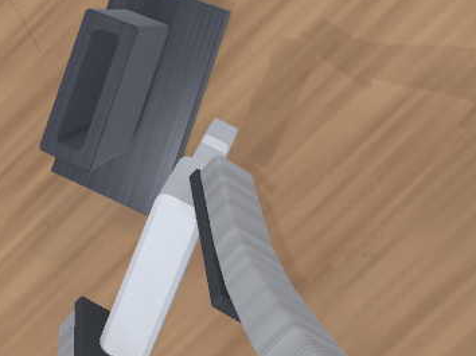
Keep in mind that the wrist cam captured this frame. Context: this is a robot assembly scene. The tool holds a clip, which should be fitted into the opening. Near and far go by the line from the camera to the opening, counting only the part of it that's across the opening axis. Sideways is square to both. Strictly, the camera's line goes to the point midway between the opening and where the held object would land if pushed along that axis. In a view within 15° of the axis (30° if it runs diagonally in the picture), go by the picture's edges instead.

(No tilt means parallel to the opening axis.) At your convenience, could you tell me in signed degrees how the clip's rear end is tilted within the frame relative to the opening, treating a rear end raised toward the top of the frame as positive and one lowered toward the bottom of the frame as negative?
-10°
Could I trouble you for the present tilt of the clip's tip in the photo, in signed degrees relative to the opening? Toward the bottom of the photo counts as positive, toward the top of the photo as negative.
-10°
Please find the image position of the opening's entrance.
[87, 88]
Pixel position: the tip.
[206, 173]
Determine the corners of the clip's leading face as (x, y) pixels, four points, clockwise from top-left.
[214, 117], [238, 129], [198, 228], [174, 215]
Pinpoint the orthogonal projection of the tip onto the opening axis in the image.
[77, 91]
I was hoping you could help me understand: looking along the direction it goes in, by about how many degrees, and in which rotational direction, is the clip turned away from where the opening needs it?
5° clockwise
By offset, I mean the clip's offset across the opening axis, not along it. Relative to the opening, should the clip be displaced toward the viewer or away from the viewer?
Away from the viewer
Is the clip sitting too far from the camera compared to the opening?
No
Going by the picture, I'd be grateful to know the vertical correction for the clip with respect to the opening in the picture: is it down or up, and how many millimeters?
Up, 28.9 mm
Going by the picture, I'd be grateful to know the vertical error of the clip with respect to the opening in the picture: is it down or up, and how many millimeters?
Down, 28.9 mm
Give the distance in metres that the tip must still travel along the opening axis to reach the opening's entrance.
0.0080 m
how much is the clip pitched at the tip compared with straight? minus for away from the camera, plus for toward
+8°
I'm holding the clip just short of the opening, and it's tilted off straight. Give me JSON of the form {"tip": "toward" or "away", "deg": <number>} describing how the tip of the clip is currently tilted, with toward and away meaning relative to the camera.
{"tip": "toward", "deg": 8}
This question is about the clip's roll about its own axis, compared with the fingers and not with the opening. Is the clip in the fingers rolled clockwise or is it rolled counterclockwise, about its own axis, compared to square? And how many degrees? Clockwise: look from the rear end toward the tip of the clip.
Counterclockwise, 18°
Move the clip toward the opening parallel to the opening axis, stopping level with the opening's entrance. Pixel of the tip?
[212, 167]
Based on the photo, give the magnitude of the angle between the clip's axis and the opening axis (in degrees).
13°
